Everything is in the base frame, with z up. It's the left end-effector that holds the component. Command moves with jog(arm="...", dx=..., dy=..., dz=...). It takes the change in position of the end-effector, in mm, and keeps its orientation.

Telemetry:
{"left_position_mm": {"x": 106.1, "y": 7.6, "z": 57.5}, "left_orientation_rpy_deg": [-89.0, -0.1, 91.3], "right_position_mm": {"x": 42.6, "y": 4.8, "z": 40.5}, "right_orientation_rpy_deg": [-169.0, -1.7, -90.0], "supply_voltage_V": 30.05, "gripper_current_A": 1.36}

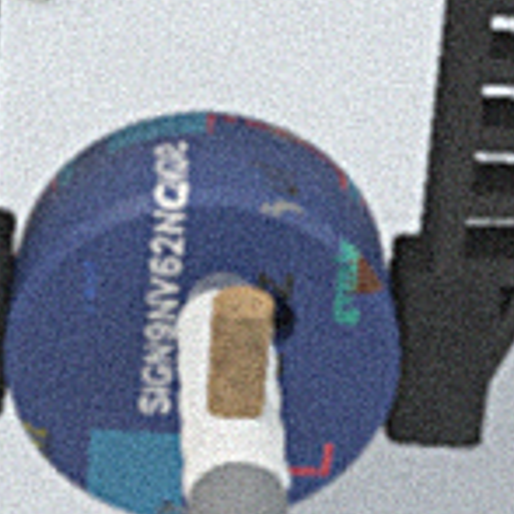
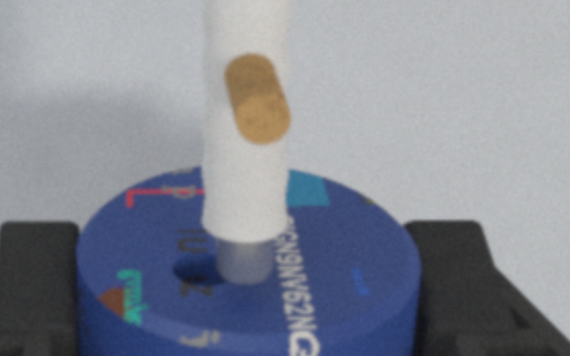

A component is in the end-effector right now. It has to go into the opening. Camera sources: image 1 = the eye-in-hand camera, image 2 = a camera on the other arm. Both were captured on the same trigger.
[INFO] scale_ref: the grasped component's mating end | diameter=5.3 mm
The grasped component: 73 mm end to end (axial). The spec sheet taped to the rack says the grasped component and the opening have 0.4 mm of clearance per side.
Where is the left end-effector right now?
{"x": 106.1, "y": 7.6, "z": 57.5}

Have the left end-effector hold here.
jog(arm="left", dx=0.0, dy=0.0, dz=0.0)
